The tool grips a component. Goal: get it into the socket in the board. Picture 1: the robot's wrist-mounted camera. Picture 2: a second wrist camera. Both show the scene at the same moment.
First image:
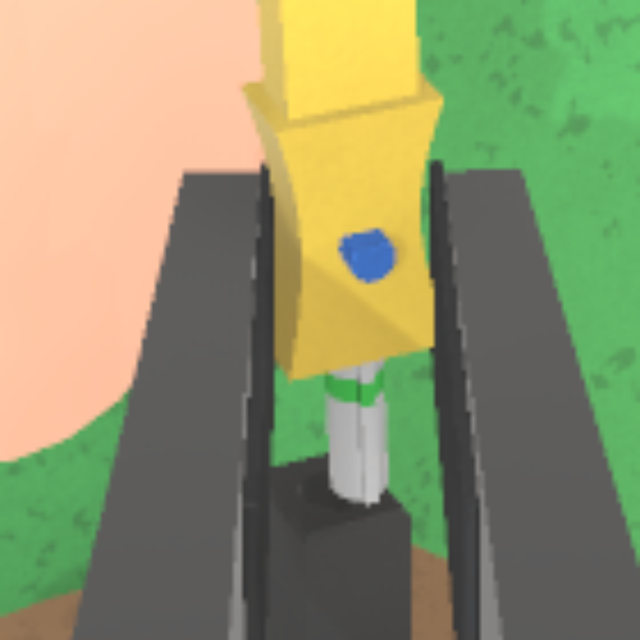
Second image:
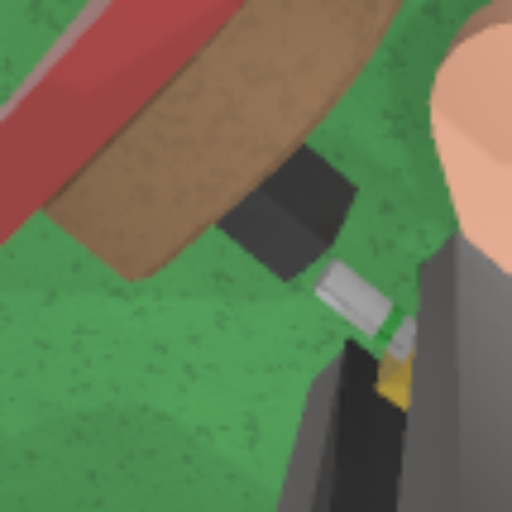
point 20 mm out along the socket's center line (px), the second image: (474, 361)
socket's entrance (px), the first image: (329, 488)
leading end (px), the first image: (359, 483)
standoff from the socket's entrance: 1.9 mm
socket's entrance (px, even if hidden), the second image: (324, 237)
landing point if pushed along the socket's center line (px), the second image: (309, 261)

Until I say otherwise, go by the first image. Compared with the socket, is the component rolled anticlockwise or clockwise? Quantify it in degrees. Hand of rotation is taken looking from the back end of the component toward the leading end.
Unclear from this view: probably between 30 degrees clockwise and 1 degree clockwise. I'd look again from closer, or from another side.

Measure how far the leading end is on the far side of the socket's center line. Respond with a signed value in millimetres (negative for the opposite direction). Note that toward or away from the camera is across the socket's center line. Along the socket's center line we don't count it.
-2.5

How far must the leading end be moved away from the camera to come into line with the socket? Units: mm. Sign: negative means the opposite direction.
+2.5

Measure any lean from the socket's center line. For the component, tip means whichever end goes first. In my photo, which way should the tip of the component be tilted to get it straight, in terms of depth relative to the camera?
Toward the camera
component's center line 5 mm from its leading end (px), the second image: (364, 305)
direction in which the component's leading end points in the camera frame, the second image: [-0.77, -0.63, -0.07]
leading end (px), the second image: (324, 273)
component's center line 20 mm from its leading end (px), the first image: (346, 204)
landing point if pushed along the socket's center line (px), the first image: (359, 509)
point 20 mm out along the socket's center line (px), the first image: (327, 209)

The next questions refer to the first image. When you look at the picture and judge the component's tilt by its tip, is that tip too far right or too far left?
The tip is too far right.

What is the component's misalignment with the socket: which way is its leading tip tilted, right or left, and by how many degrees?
Right, 2 degrees
